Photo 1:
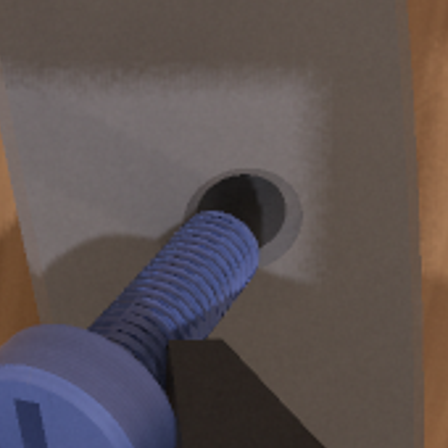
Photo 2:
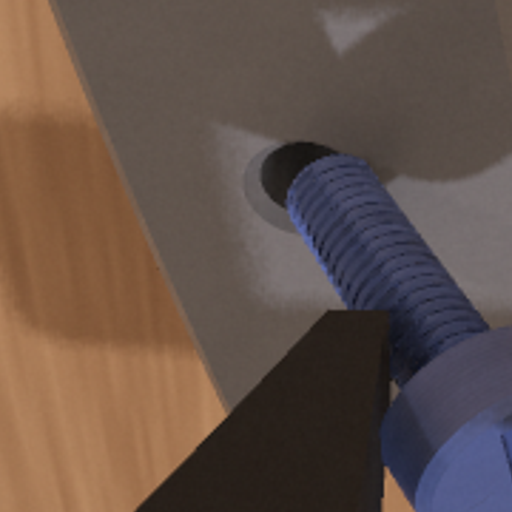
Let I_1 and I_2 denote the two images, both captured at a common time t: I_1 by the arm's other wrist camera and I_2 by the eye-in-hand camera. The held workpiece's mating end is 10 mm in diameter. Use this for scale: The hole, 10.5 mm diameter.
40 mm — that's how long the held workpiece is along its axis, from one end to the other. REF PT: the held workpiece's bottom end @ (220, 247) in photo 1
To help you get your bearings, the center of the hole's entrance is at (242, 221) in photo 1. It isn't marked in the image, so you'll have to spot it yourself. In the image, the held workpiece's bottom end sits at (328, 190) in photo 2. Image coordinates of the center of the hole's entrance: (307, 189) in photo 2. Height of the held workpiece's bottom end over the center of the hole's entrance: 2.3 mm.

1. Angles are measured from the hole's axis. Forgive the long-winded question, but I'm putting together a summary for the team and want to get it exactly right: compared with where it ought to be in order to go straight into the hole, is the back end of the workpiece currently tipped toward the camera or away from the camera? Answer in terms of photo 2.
Toward
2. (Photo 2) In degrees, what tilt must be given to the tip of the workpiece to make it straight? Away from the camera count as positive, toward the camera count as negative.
-7°
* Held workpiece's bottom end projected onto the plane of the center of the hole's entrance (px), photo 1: (218, 237)
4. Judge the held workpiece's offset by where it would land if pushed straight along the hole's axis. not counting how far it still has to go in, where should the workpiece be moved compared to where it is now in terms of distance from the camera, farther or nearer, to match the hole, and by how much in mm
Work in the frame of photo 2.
farther, 2.5 mm
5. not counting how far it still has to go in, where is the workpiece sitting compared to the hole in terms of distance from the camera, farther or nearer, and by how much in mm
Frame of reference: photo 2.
nearer, 2.5 mm
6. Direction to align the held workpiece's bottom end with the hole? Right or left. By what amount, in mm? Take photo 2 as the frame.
2.2 mm left
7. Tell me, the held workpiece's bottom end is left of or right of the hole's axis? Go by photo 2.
Right
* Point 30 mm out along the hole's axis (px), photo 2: (269, 409)
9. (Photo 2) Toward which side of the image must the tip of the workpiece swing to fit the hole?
Right
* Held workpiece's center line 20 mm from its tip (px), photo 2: (414, 315)
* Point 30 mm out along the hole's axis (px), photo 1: (284, 381)
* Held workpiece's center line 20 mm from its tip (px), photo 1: (143, 340)
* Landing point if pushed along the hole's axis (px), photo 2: (331, 176)
